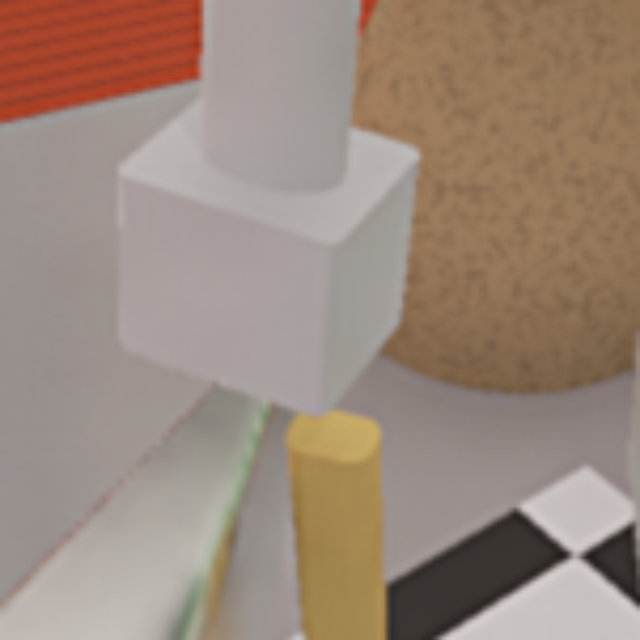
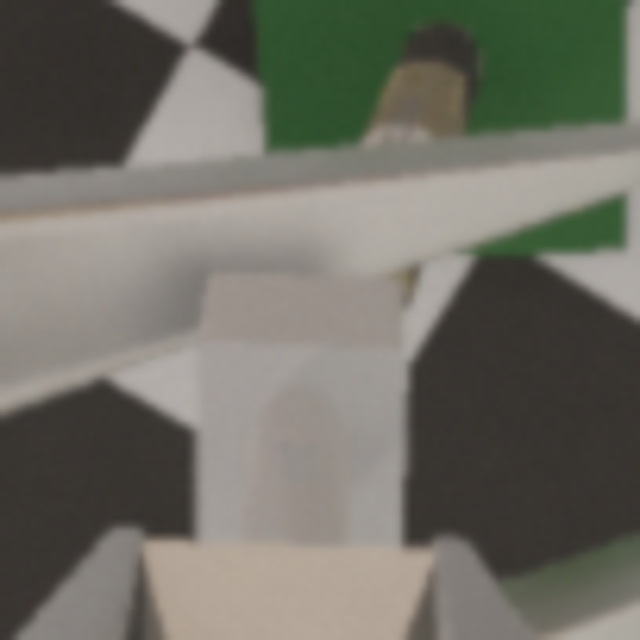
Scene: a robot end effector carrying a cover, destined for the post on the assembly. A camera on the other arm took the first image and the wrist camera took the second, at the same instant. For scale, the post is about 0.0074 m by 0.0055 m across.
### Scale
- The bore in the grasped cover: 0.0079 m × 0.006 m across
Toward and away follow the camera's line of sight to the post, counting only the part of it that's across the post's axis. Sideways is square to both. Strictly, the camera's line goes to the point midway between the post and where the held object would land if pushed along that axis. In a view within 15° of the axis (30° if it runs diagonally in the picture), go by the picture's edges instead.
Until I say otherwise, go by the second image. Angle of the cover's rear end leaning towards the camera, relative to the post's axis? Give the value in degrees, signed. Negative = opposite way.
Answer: -2.1

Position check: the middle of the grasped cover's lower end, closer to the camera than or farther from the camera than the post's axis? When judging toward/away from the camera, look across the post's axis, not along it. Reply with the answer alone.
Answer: closer

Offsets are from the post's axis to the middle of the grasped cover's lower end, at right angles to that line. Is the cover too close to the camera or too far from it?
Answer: Too close

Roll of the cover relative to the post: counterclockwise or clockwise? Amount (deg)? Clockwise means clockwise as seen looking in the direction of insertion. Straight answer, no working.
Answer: clockwise, 4.3 degrees

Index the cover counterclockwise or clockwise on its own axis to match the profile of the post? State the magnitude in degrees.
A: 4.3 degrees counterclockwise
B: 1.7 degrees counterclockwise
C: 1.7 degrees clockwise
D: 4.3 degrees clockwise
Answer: A
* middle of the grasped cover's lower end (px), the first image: [265, 334]
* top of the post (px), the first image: [333, 434]
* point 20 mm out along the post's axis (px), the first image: [323, 234]
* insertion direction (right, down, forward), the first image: [-0.06, 0.71, 0.71]
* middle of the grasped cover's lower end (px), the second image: [304, 378]
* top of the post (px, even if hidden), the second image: [312, 413]
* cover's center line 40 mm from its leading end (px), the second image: [291, 594]
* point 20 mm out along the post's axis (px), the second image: [282, 492]
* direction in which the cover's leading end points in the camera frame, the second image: [-0.02, -0.50, 0.86]
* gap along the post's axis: 8.5 mm
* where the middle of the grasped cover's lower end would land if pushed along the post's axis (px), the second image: [316, 347]
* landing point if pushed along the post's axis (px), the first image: [272, 414]
